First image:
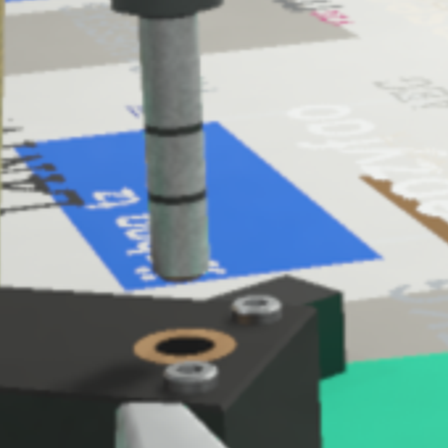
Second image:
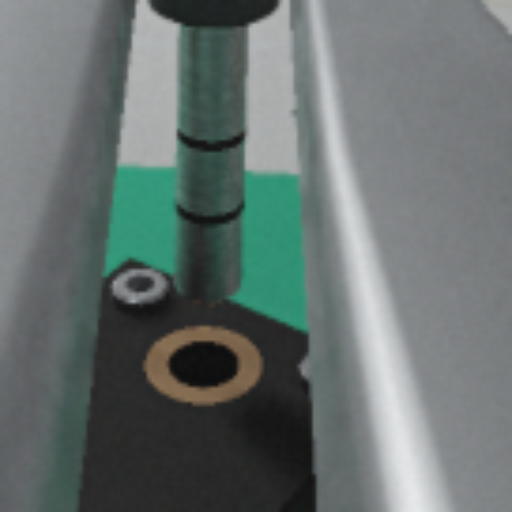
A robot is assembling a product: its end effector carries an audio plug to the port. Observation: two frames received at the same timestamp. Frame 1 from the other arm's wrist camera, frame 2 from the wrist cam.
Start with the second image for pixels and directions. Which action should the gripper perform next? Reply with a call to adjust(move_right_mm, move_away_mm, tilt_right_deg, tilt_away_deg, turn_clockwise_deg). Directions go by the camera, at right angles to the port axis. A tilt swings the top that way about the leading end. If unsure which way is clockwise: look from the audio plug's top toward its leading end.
adjust(-0.2, 0.0, 0, 0, 0)
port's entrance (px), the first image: (184, 346)
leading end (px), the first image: (181, 276)
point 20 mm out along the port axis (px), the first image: (174, 170)
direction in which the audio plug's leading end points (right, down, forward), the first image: [0.06, 0.96, 0.26]
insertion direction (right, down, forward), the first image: [0.07, 0.96, 0.26]
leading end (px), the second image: (207, 290)
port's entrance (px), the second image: (203, 364)
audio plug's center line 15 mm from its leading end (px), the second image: (210, 147)
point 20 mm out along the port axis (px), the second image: (207, 177)
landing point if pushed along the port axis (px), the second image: (206, 364)
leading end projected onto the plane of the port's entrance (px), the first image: (184, 347)
